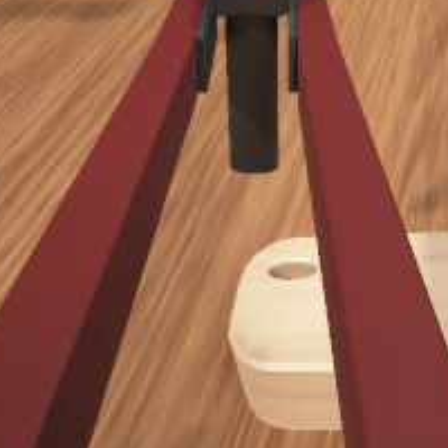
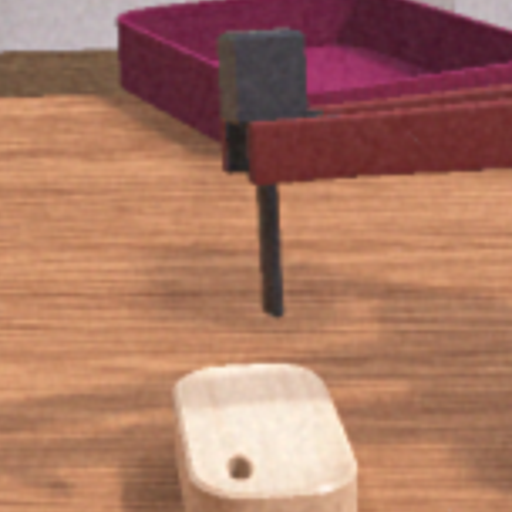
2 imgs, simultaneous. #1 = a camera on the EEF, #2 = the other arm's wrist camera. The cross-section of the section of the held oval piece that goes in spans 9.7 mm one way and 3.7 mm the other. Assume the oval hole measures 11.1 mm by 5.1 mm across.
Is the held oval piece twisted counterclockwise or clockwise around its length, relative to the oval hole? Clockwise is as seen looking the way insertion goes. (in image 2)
counterclockwise
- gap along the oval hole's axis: 34.1 mm
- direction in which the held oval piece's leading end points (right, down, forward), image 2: [0.06, 0.97, 0.25]
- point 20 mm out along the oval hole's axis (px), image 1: [275, 198]
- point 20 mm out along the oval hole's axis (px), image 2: [237, 379]
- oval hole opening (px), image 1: [292, 268]
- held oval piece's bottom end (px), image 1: [254, 168]
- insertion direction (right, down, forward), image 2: [0.03, 0.91, 0.42]
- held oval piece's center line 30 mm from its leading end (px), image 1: [251, 38]
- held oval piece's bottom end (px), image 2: [273, 313]
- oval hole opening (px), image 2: [238, 466]
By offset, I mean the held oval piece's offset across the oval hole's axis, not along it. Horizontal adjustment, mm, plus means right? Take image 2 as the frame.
-7.4 mm
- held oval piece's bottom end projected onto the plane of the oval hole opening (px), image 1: [285, 295]
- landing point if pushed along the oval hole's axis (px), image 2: [274, 465]
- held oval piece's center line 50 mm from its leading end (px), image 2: [261, 57]
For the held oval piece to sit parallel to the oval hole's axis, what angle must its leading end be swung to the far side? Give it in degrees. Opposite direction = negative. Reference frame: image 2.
10
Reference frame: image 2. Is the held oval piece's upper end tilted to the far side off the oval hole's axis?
yes
